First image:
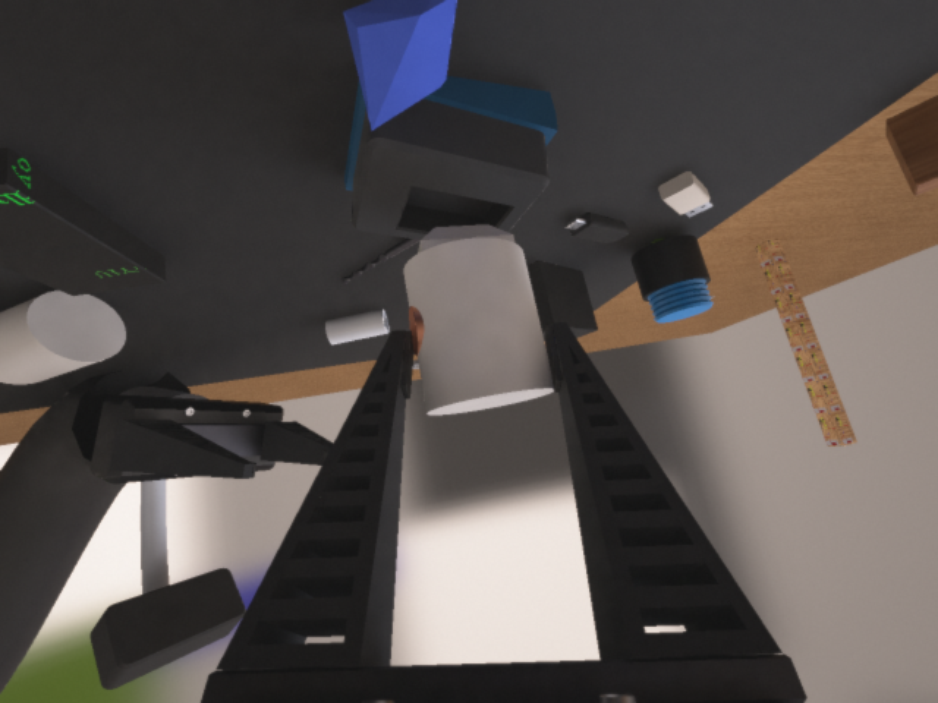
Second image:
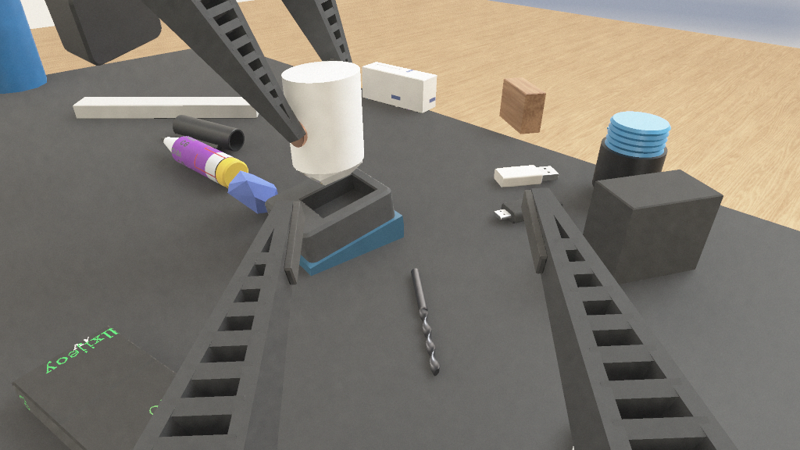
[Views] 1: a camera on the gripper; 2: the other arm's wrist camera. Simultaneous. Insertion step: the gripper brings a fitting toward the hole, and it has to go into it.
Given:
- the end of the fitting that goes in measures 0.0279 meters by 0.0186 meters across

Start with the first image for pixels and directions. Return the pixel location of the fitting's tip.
[458, 235]

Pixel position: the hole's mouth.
[452, 218]

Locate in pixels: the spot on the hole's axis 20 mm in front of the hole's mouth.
[454, 274]

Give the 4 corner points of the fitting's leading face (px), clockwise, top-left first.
[435, 227], [487, 224], [479, 242], [430, 245]

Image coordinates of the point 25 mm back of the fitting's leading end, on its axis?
[473, 309]

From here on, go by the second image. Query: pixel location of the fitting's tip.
[330, 176]

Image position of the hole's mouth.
[338, 194]

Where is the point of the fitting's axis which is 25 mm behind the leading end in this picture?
[326, 130]

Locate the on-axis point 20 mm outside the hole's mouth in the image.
[330, 160]

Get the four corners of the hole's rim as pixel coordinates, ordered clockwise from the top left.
[300, 199], [351, 173], [375, 189], [323, 217]

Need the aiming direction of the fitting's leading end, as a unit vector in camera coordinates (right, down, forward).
[0.01, 0.85, 0.53]

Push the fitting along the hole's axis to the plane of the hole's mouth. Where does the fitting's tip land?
[333, 190]

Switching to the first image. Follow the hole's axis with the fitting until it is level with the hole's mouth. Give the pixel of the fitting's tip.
[457, 211]

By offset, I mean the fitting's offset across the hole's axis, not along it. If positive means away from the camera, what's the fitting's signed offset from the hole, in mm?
-4 mm

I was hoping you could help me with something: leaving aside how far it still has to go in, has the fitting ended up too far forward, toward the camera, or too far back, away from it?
forward

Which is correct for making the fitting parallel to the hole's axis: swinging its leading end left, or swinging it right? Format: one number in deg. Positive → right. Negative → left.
8

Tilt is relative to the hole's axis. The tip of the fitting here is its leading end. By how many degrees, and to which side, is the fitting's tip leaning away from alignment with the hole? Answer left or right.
8 degrees, left

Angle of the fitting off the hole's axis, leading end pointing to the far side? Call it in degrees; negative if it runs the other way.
-2

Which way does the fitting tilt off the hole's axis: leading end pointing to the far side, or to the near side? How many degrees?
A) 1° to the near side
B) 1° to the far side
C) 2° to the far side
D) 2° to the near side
D

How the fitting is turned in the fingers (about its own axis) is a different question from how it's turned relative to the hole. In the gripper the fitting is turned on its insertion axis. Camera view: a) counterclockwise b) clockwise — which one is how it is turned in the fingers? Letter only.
b

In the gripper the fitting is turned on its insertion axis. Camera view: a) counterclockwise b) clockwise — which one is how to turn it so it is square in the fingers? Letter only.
a

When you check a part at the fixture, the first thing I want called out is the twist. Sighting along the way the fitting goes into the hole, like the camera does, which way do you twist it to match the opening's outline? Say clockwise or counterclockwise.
clockwise

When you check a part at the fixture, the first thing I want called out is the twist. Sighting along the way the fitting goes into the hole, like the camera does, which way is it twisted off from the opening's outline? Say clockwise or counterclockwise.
counterclockwise
